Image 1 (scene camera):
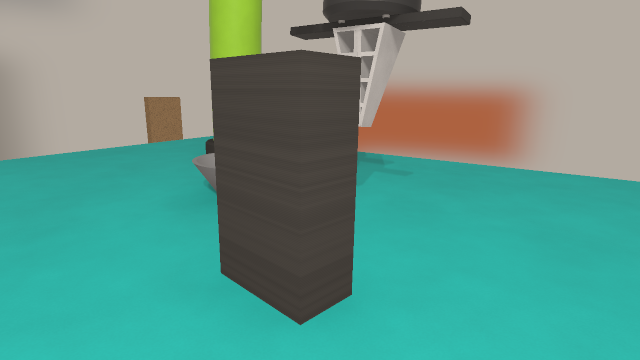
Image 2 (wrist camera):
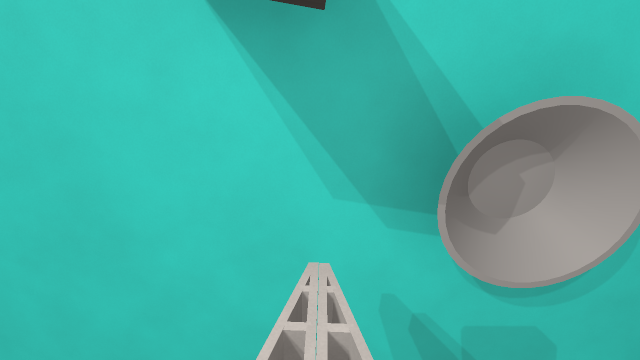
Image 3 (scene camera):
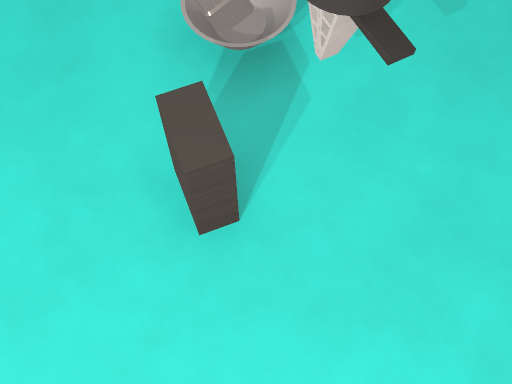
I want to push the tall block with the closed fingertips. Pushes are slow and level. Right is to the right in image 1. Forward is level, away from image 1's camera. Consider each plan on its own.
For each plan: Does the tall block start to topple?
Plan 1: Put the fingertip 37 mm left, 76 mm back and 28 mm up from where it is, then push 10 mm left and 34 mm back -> Yes
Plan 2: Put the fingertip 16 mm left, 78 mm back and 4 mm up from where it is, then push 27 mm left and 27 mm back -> Yes
